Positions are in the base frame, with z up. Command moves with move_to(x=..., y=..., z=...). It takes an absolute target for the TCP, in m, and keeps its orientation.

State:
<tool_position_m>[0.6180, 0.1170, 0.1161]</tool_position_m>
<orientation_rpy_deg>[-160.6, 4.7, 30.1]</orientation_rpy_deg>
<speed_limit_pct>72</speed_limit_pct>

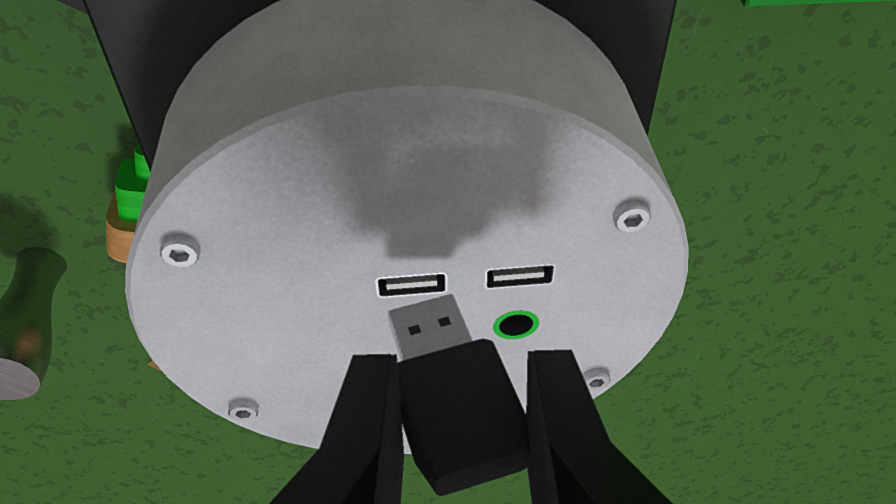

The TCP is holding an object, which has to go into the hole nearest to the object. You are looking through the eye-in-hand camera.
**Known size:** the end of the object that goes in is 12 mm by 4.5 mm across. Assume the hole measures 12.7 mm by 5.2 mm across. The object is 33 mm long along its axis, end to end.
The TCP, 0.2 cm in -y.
move_to(x=0.6180, y=0.1150, z=0.1161)
